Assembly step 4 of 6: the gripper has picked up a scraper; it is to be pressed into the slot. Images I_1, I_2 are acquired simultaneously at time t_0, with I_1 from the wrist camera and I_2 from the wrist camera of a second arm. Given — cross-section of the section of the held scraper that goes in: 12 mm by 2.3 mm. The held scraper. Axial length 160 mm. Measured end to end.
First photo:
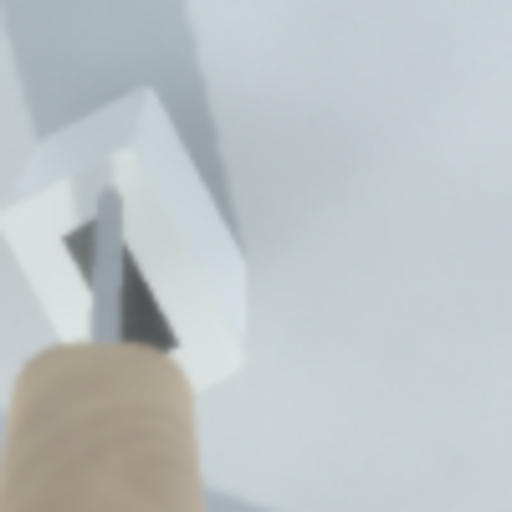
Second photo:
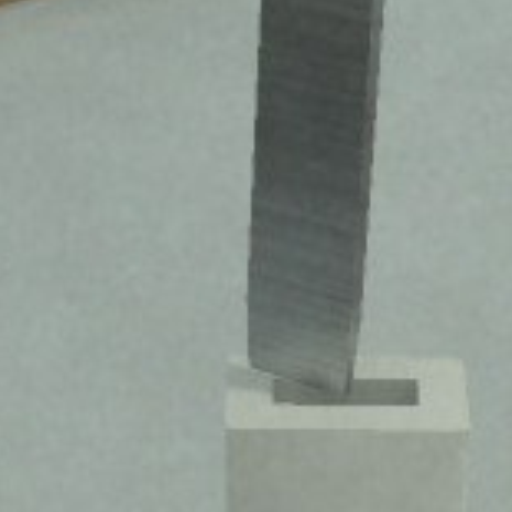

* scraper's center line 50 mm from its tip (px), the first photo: (103, 380)
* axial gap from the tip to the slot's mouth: 1 mm
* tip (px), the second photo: (299, 379)
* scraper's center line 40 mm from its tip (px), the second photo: (321, 3)
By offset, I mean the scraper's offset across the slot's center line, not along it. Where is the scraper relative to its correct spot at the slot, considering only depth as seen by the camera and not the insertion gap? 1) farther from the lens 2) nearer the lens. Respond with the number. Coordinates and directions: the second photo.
1
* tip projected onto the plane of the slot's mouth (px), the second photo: (299, 385)
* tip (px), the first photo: (108, 244)
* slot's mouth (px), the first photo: (121, 291)
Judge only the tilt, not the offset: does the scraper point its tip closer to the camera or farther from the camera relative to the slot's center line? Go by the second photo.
closer
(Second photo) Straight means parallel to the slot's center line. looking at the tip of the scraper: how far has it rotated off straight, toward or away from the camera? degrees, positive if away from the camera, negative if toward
-2°
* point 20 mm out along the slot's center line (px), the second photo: (349, 213)
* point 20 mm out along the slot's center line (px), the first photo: (109, 337)
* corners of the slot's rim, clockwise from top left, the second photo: (272, 378), (418, 379), (420, 405), (272, 404)
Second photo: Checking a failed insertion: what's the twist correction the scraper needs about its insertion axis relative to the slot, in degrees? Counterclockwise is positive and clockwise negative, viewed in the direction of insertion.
30°
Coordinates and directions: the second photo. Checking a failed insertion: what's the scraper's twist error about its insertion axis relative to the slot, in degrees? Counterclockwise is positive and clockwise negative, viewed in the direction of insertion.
-30°
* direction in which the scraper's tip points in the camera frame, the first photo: [0.01, -0.26, 0.96]
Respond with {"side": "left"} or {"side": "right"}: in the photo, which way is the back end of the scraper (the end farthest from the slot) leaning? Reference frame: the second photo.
{"side": "right"}
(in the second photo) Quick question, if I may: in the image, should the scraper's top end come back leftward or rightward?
It should come back 3° leftward.
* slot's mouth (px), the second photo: (345, 391)
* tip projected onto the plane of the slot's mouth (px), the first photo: (108, 243)
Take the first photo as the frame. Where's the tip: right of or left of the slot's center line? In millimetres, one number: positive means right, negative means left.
-1
